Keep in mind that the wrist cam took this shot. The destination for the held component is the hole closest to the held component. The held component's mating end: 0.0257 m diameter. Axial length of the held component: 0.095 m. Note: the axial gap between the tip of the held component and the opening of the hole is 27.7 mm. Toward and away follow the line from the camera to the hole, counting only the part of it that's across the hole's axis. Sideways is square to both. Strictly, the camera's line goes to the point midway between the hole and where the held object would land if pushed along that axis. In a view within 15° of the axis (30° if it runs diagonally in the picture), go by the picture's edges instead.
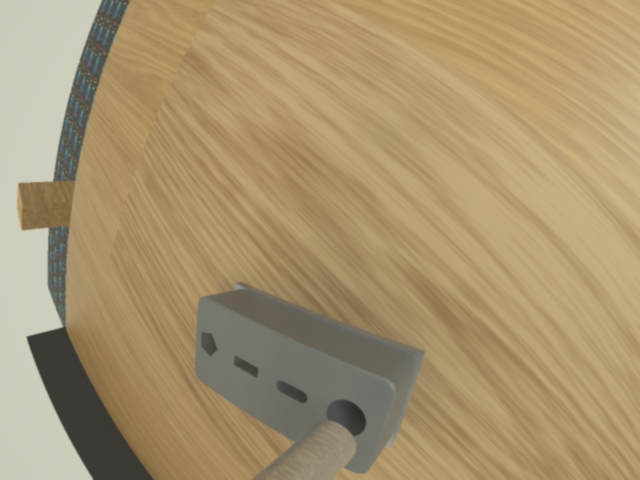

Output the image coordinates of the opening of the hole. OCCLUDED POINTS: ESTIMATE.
(345, 418)
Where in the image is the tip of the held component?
(334, 439)
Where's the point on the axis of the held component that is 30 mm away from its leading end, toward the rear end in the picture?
(301, 473)
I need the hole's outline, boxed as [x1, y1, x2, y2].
[326, 399, 366, 436]
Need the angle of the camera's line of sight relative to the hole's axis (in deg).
40.8°
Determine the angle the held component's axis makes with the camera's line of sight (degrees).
46.9°
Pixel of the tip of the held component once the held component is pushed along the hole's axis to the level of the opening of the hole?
(357, 414)
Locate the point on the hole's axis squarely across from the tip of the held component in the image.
(321, 442)
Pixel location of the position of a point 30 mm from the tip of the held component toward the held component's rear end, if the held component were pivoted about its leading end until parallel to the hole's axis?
(301, 471)
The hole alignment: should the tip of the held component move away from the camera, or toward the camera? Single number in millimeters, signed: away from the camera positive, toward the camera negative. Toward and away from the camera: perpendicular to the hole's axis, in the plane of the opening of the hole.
8
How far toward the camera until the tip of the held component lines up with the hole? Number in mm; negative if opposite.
-8
